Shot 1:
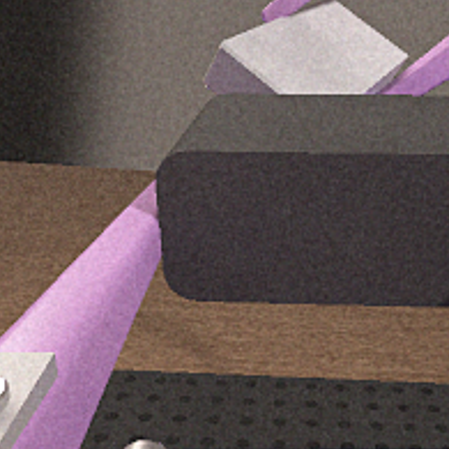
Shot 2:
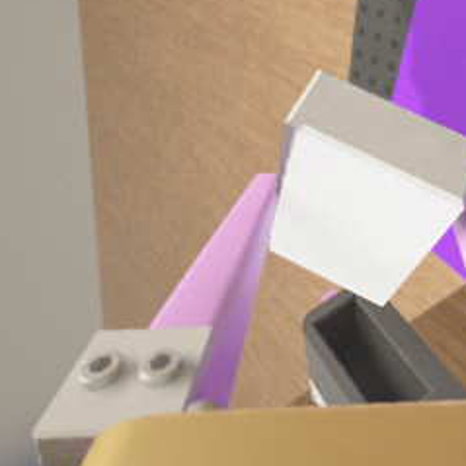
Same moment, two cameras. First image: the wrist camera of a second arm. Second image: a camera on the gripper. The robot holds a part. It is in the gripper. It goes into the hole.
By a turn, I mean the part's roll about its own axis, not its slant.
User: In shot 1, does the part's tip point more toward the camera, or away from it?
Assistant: Toward
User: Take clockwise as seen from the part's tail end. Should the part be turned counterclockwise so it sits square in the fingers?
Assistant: Yes
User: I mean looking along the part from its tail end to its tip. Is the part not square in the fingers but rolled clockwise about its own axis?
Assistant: Yes
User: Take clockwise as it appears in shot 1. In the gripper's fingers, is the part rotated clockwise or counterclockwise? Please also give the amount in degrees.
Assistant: 25 degrees counterclockwise
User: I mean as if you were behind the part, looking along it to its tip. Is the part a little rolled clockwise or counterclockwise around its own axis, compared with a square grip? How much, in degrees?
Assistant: 25 degrees clockwise
